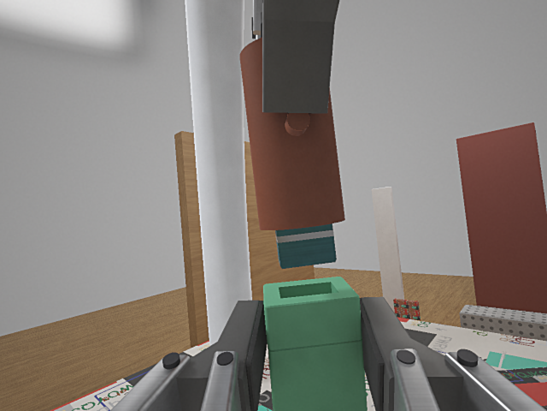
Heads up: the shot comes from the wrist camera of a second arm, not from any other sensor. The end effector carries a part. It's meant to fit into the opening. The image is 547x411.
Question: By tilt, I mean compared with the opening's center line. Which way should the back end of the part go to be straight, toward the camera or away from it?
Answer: Toward the camera, by 3°.
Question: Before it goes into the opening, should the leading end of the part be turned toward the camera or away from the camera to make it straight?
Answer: away
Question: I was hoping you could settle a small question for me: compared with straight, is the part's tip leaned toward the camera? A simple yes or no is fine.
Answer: Yes
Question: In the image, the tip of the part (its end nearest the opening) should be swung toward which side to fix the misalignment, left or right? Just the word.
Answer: left
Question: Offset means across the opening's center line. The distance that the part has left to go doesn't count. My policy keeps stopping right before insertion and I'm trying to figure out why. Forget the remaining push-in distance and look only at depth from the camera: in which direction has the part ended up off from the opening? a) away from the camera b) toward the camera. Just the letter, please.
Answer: b
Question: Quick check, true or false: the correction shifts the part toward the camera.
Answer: False
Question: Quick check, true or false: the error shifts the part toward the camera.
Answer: True
